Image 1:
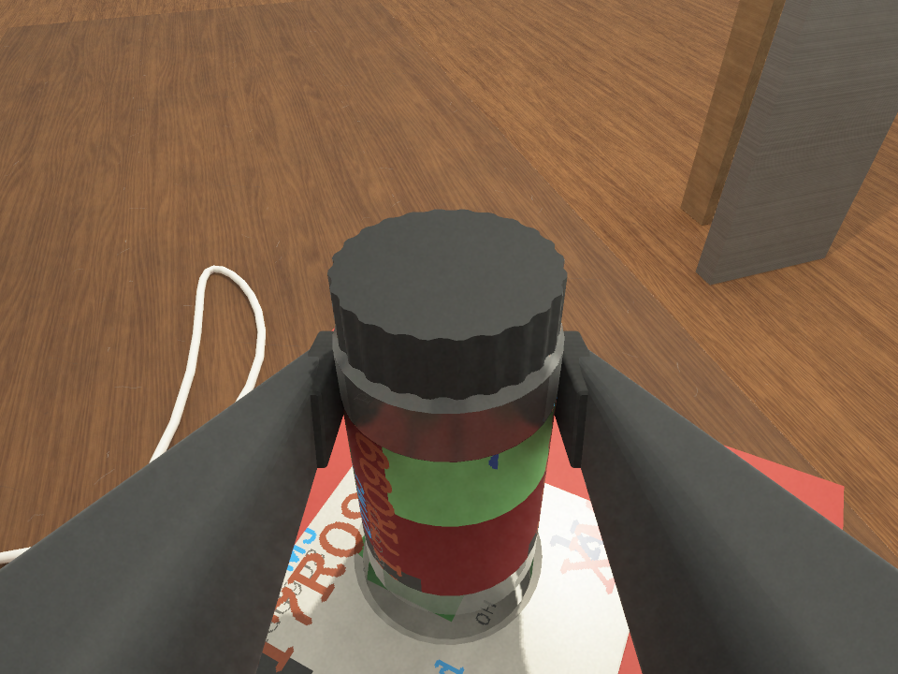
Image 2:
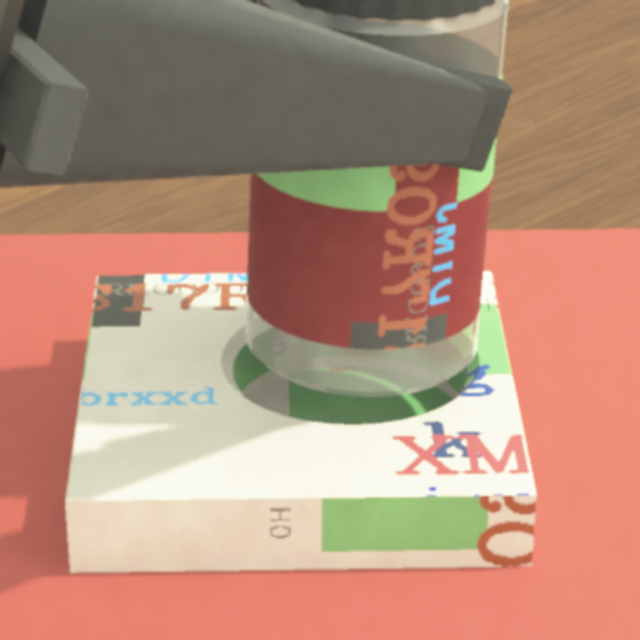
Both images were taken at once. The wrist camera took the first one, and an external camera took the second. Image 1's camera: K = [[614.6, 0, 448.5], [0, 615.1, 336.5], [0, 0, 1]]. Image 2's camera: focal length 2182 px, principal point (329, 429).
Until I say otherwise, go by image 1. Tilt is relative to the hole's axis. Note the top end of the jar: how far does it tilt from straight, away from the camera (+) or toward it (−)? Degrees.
3°
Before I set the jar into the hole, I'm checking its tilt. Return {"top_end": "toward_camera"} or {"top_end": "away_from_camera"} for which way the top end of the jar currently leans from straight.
{"top_end": "away_from_camera"}
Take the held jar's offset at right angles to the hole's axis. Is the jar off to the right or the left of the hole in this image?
The right
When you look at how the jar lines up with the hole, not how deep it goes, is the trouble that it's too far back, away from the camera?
Yes
